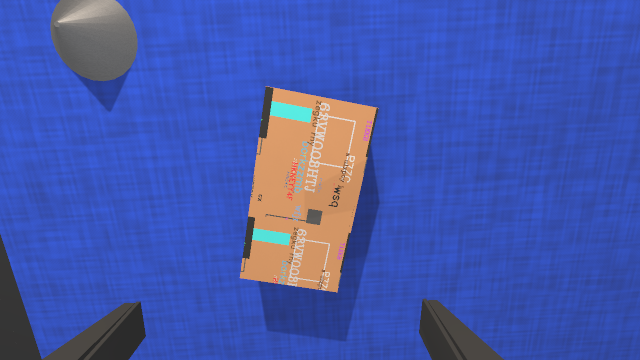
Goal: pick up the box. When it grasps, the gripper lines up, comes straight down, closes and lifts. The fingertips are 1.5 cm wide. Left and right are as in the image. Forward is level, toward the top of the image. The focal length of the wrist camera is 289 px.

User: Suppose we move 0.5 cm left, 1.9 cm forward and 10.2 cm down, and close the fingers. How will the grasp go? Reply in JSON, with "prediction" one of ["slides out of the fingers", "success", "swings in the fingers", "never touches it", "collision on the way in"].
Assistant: {"prediction": "success"}
